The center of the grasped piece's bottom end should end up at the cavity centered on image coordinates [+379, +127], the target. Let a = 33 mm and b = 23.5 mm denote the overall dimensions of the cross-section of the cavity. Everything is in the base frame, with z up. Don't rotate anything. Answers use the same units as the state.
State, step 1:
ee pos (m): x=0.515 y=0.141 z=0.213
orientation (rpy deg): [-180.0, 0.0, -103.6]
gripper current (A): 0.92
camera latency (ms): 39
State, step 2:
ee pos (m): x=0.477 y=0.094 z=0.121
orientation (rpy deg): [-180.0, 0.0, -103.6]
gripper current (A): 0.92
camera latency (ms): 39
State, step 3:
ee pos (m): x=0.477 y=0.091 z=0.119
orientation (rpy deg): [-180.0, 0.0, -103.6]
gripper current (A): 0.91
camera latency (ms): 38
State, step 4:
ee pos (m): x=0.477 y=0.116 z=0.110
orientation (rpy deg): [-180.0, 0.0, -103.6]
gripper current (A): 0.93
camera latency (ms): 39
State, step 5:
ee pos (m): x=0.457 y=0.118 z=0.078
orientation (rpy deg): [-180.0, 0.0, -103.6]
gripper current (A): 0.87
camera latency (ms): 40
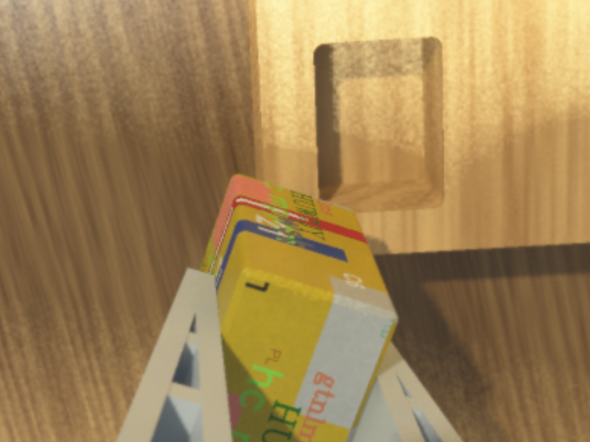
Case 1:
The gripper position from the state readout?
x=0.457 y=0.118 z=0.078

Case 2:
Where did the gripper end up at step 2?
x=0.477 y=0.094 z=0.121

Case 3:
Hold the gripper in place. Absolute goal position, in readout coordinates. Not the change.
x=0.457 y=0.118 z=0.078
